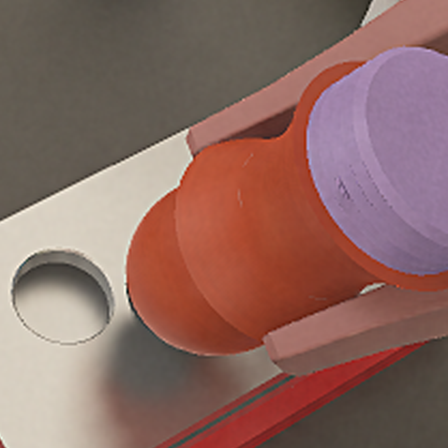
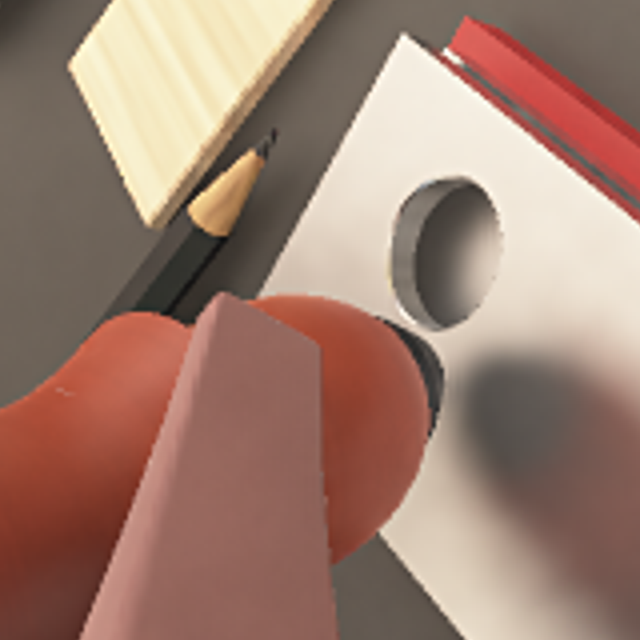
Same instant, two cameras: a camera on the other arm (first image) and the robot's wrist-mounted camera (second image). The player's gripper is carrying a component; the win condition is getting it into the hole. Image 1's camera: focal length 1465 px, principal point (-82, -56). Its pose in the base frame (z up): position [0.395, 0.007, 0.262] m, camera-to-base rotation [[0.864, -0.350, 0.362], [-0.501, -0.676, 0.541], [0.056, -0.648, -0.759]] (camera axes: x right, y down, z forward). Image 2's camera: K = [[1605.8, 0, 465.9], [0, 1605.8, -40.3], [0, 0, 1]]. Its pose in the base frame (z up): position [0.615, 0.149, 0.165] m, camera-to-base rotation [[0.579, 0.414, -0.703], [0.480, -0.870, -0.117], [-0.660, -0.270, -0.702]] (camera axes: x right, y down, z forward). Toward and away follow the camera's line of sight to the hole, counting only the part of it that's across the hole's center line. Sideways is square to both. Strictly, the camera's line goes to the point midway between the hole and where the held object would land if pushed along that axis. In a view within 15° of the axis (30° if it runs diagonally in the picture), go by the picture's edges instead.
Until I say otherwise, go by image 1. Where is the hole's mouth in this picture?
(63, 294)
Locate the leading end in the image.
(151, 301)
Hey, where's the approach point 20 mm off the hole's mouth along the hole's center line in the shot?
(78, 240)
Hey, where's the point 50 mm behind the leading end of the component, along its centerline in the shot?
(323, 209)
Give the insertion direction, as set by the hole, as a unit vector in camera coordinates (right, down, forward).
[-0.06, 0.65, 0.76]
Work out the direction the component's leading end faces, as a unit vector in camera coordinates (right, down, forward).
[-0.39, 0.47, 0.80]
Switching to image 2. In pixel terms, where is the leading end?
(413, 373)
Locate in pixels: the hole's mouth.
(441, 251)
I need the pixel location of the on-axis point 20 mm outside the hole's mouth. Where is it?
(322, 226)
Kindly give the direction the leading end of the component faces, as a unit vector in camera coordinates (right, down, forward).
[0.64, -0.10, 0.76]
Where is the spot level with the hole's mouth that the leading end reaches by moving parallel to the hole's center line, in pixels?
(449, 377)
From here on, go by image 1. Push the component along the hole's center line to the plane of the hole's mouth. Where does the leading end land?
(145, 317)
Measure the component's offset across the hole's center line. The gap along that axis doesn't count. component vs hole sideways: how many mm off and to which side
15 mm, right
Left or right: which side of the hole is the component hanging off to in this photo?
right
